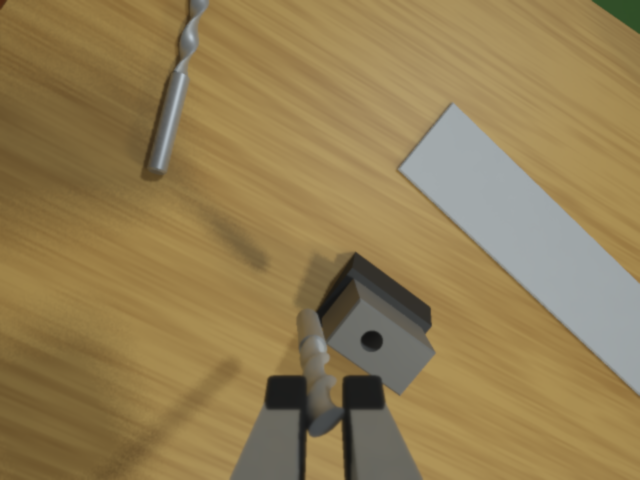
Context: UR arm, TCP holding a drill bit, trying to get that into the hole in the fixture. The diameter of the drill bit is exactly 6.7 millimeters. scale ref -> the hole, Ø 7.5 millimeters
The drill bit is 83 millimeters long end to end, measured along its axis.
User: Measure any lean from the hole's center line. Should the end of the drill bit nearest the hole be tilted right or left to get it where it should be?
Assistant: right
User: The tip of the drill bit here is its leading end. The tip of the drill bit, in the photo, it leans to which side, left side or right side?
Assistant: left
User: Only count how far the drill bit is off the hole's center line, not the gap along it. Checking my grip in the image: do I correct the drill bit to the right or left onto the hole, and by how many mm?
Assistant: Right, 19 mm
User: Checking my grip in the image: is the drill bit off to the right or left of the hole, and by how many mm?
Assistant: Left, 19 mm
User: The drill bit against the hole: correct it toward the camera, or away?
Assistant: away
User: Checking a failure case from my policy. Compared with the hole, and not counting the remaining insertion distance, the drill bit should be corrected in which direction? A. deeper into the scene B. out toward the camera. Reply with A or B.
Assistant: A
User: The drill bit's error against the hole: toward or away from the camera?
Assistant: Toward
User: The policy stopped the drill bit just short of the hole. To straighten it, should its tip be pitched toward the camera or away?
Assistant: Its tip should be pitched toward the camera.
